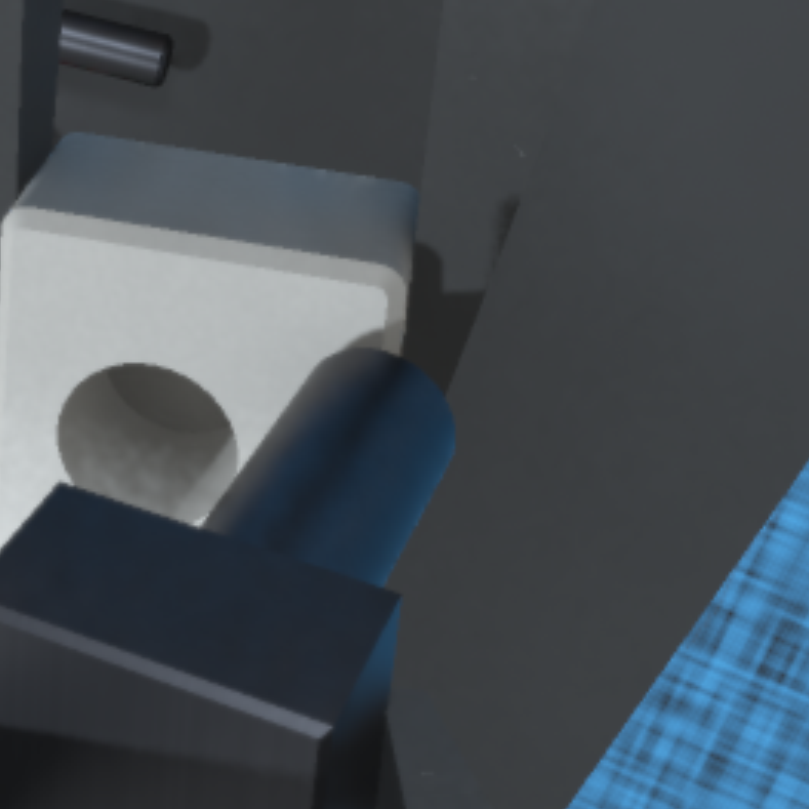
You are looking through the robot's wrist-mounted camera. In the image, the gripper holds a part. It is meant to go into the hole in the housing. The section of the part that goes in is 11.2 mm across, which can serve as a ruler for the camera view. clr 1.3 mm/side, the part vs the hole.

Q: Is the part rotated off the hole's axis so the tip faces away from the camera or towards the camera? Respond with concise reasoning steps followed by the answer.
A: If it were straight, the part would be seen about 31° from end-on
It's seen about 35° from end-on
Its back end leans 35 - 31 = 4° away from the camera, so its tip points towards the camera
Final answer: towards
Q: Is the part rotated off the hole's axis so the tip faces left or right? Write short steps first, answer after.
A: Tip at [381, 414]
30 mm back along its center line: [216, 677]
If it were straight, that would be at [323, 692]
The difference has a component of 105.1 px left
At about 18.35 px/mm, that's 105.1 / 18.35 = 5.7 mm
Its back end leans asin(5.7 / 30) = 11° that way, so its tip points right
Final answer: right
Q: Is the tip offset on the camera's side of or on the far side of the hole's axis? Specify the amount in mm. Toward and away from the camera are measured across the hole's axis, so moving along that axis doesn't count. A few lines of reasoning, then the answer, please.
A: Tip at [381, 414], hole at [146, 446]
Gap along the axis ≈ 2.2 mm
Pushed straight in, it lands at [384, 398]
Its miss has a component of 125.4 px towards the camera
Scale that way ≈ 11.98 px/mm
Offset = 125.4 / 11.98 = 10.5 mm
Final answer: 10.5 mm to the camera's side
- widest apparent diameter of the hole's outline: 187 px
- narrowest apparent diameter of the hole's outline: 158 px
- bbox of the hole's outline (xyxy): [57, 363, 238, 528]
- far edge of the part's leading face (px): [363, 466]
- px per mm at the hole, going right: 13.5
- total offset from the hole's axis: 18.5 mm
